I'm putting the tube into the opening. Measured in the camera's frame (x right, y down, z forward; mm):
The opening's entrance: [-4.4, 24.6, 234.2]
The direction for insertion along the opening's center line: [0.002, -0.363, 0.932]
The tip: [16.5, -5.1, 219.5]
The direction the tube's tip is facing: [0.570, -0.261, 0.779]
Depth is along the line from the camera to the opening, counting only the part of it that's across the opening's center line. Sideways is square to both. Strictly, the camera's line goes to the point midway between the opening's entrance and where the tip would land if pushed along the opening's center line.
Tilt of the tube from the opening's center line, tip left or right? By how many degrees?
Right, 34°
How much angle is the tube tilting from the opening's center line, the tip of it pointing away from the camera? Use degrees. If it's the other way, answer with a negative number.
+5
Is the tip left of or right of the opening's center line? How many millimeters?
Right, 22.9 mm
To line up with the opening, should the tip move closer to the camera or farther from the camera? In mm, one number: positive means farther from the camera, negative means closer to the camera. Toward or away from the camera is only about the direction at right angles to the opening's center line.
+31.7
